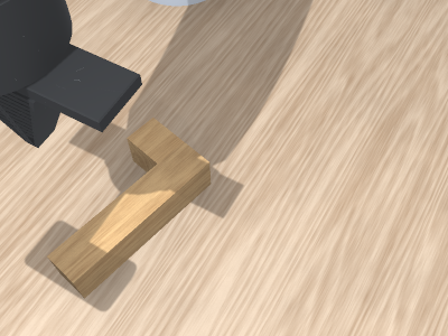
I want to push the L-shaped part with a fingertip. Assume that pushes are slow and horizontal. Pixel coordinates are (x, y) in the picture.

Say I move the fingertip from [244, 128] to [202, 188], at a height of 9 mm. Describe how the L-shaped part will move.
It slides, and turns clockwise by about 5° (seen from above).
